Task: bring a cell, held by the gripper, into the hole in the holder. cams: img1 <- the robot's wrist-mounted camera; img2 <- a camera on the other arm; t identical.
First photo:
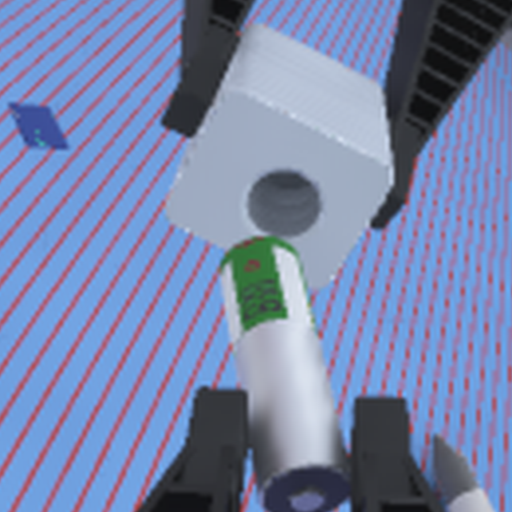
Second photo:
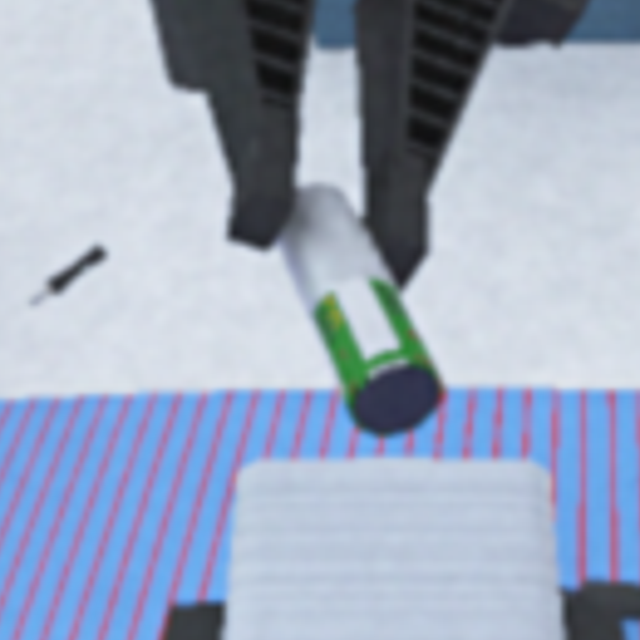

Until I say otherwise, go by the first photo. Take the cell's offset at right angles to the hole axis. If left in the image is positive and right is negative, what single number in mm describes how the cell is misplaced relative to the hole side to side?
+3 mm
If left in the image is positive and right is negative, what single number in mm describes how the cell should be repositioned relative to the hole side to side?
-3 mm
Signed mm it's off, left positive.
3 mm
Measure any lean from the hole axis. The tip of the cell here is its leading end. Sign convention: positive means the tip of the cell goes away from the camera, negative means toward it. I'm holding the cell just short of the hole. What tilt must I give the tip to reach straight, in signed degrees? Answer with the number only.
13.4
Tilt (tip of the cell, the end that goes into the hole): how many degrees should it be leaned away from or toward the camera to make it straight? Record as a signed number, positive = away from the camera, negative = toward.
13.4°
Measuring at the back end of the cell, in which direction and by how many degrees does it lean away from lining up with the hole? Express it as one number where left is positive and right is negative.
-12.9°
